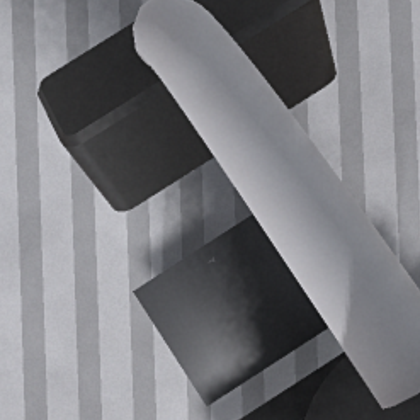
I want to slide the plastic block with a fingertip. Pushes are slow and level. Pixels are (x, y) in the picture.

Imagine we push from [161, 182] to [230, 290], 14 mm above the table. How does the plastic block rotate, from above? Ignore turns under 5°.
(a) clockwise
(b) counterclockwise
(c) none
c
